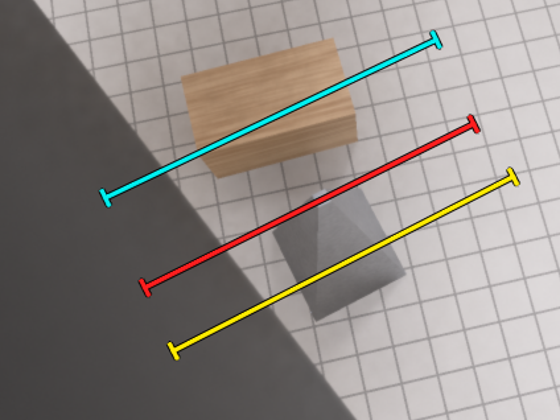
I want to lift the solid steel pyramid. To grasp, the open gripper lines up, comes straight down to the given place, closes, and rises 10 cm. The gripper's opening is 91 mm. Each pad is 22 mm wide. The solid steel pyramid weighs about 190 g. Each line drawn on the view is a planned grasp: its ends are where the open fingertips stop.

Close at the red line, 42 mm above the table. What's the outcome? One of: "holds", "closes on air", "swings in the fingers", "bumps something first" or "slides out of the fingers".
holds
